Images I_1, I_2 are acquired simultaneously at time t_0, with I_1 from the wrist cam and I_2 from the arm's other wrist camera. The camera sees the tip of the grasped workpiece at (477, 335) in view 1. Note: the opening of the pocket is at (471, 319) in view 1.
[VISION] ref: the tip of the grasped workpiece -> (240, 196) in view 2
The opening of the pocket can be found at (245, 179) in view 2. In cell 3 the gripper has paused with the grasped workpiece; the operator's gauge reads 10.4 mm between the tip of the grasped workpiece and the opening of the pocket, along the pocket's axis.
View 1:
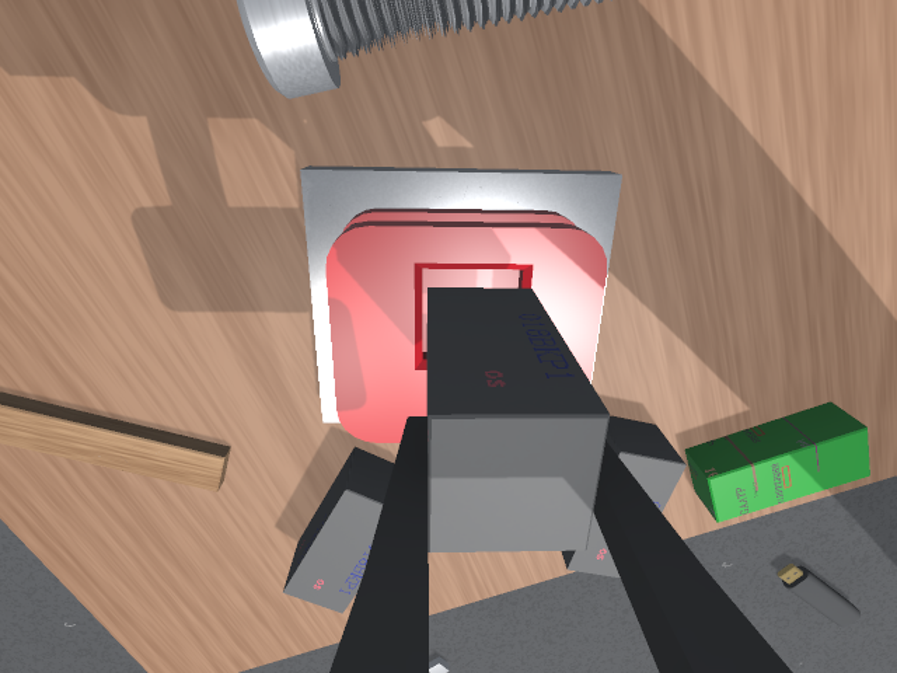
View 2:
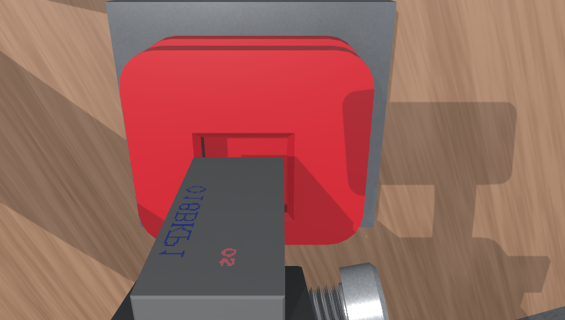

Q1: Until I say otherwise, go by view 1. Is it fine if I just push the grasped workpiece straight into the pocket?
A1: Yes. It's lined up and straight, so push it straight in.
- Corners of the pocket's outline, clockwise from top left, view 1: (422, 271), (524, 271), (517, 363), (422, 363)
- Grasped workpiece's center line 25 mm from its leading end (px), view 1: (489, 387)
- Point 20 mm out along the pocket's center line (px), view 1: (479, 352)
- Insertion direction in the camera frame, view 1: [-0.04, -0.39, 0.92]
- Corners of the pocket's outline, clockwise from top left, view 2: (199, 139), (287, 139), (287, 215), (205, 215)
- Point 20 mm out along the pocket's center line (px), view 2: (238, 214)
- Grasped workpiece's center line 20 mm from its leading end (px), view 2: (233, 237)
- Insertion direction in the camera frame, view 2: [0.00, -0.41, 0.91]
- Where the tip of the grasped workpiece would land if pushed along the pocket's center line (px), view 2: (243, 179)
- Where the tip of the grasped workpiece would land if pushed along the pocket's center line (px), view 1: (473, 318)
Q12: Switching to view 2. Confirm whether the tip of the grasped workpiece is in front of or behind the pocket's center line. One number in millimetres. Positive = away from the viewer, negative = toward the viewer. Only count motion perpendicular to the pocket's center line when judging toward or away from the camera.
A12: +0.1
